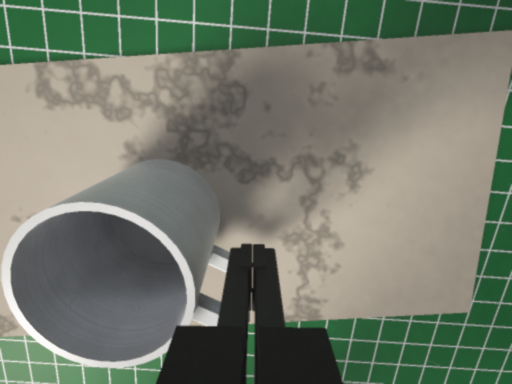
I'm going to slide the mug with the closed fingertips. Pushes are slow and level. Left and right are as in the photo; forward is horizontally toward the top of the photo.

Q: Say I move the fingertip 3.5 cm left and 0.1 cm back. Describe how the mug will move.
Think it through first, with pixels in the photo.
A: The push goes from (252, 264) to (182, 265).
In the photo, it goes mostly left.
The center of mass is at (154, 242). Projected to the push's height, it's at (136, 267).
The push's line passes through the center of mass.
Pushing left, through the center of mass, slides it with almost no turn.
Answer: It slides along with almost no turn.
